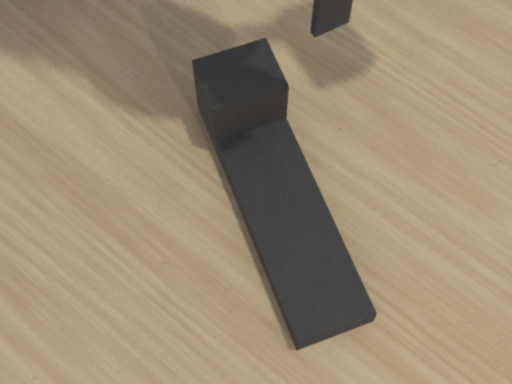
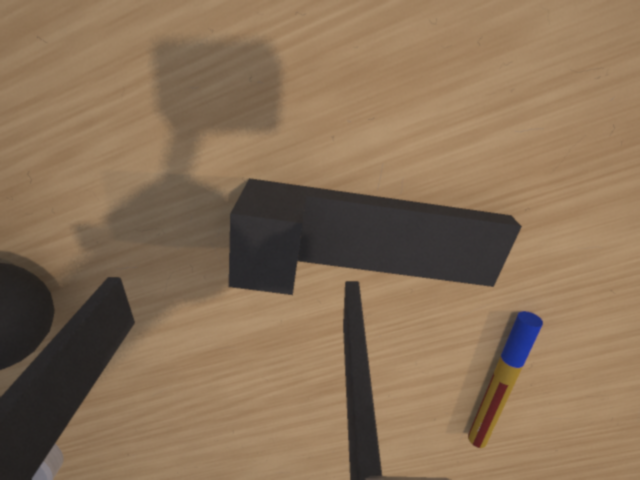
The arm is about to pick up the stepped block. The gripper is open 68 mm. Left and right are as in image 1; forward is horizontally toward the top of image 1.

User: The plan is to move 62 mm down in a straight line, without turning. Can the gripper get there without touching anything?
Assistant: Yes.
